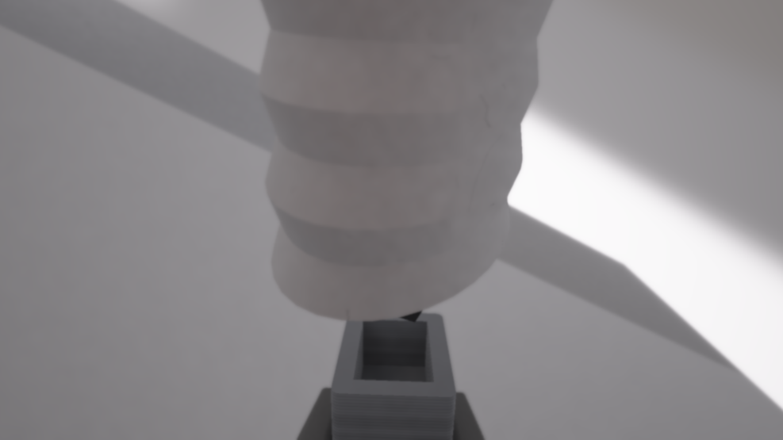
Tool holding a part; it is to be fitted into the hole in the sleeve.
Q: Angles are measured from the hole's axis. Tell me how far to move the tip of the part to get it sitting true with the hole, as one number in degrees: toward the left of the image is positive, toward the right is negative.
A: -2.4°
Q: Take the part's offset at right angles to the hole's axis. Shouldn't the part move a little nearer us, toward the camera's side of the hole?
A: No
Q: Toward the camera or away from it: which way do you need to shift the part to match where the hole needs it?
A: Away
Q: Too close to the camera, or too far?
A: Too close.
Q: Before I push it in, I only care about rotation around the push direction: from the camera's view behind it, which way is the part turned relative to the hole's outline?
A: Clockwise
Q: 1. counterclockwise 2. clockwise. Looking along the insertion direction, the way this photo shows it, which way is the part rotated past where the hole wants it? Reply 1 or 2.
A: 2
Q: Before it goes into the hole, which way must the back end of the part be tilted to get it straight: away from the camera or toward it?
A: The back end must be tilted 9.0° away from the camera.
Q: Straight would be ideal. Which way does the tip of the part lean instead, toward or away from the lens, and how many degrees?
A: Away from the lens, 9.0°
